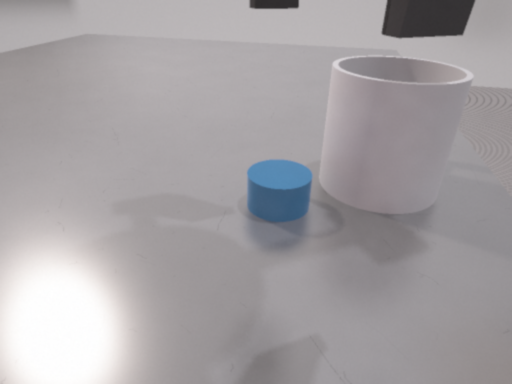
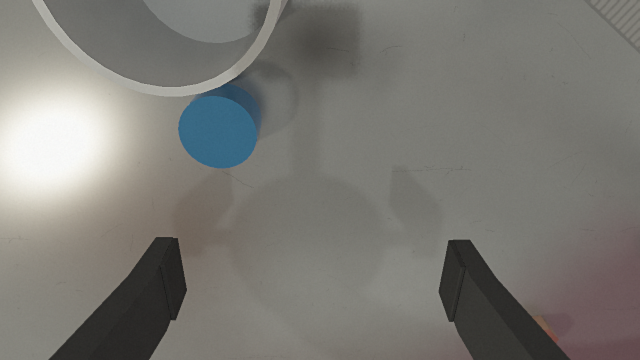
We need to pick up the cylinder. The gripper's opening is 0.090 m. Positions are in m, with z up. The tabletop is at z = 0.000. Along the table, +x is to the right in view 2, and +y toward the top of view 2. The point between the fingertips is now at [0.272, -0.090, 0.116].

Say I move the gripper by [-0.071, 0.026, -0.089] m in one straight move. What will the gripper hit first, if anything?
Nothing

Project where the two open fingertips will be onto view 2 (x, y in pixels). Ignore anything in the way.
[79, 107] and [261, 109]
